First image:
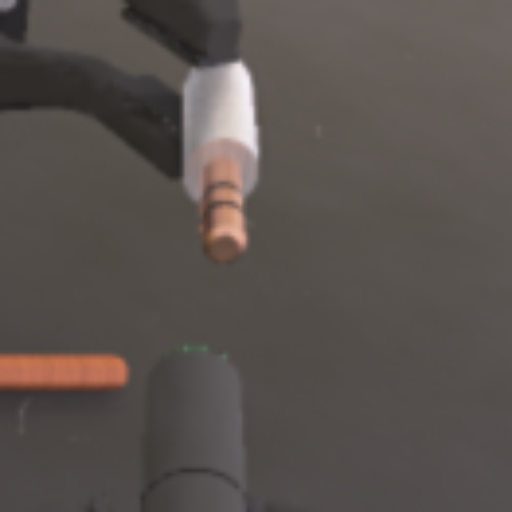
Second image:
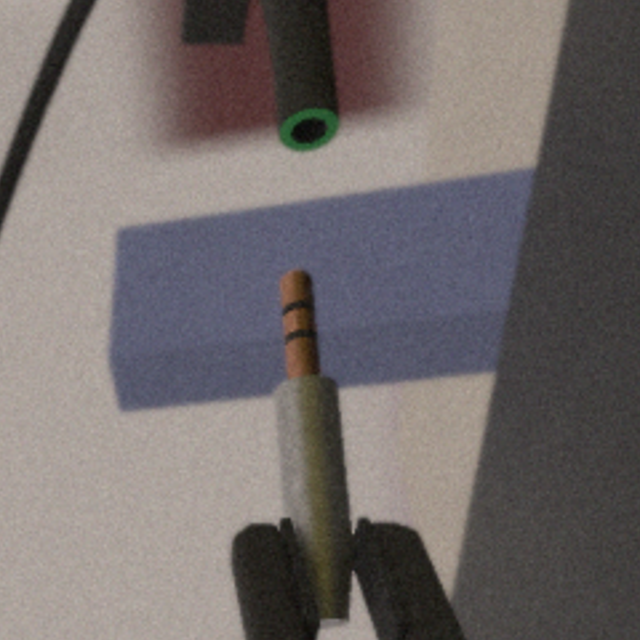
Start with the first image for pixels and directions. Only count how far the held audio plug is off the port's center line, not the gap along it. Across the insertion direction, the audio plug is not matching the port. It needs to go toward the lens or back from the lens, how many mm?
Back from the lens, 1.8 mm.
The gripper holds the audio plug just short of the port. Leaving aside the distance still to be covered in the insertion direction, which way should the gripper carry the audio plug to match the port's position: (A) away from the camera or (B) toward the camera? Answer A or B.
A
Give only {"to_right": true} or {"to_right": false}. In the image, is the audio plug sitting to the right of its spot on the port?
{"to_right": true}
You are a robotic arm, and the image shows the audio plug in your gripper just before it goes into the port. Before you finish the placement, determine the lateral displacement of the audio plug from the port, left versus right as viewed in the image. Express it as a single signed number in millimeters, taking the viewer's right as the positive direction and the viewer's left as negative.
+2.8 mm
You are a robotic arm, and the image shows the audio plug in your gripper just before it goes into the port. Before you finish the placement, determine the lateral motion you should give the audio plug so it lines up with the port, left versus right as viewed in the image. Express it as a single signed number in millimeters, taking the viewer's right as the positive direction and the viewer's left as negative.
-2.8 mm
